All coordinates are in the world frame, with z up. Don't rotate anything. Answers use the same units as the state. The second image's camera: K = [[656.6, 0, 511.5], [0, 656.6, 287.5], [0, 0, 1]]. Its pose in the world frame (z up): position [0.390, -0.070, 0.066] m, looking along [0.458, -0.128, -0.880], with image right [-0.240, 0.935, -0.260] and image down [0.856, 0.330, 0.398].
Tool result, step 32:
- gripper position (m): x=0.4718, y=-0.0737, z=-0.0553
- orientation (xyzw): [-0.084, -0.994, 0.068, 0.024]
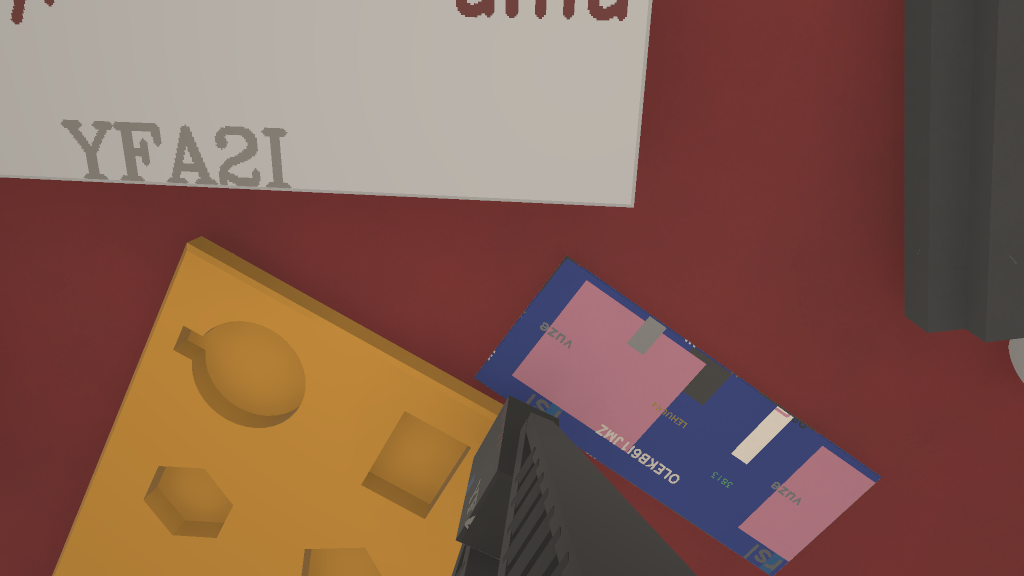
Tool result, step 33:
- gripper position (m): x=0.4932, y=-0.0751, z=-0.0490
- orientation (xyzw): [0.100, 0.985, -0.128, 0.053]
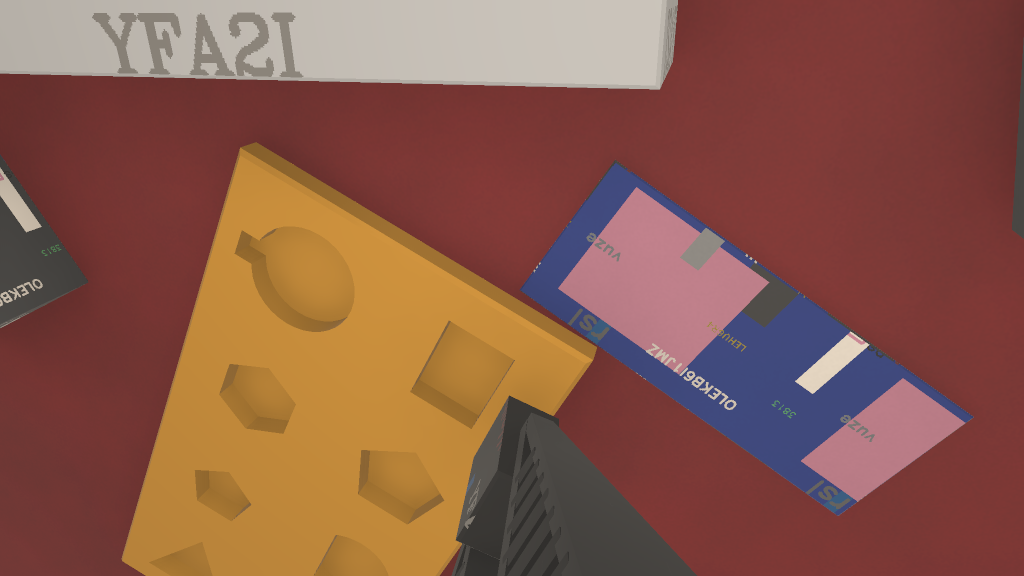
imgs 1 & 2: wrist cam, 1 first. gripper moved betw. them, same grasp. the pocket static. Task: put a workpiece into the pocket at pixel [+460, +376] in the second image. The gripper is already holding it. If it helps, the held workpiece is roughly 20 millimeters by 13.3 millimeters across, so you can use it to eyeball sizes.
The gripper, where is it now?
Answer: x=0.4932, y=-0.0751, z=-0.0490
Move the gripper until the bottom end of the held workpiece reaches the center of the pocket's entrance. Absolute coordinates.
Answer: x=0.4883, y=-0.0937, z=-0.0574
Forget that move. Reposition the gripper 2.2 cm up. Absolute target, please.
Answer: x=0.4932, y=-0.0751, z=-0.0270
